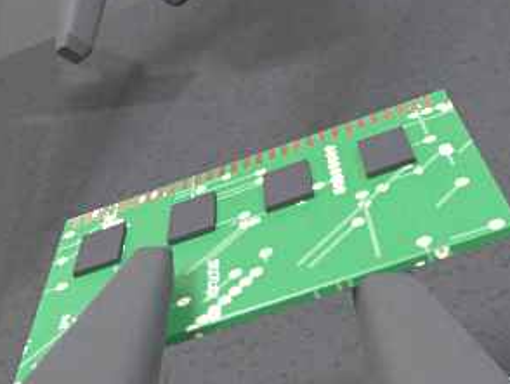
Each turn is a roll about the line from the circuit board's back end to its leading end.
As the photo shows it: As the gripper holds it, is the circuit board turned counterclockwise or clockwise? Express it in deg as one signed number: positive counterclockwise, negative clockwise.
19
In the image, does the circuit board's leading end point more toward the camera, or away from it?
Away
